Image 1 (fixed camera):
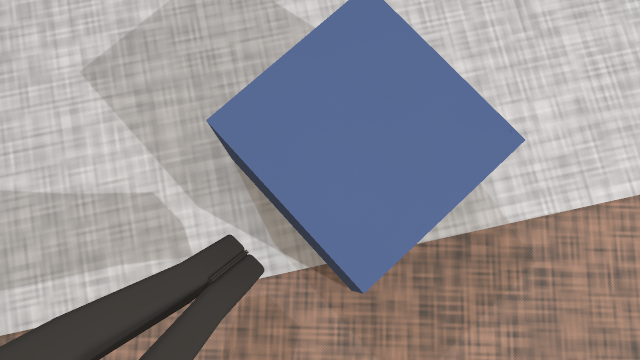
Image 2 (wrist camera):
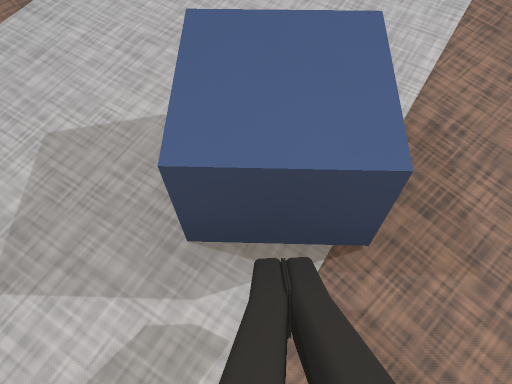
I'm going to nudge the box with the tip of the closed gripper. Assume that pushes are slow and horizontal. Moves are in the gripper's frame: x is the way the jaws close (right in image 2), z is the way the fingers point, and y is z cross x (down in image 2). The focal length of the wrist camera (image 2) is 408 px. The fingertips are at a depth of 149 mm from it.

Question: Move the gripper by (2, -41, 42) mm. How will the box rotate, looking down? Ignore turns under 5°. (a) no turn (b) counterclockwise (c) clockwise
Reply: a
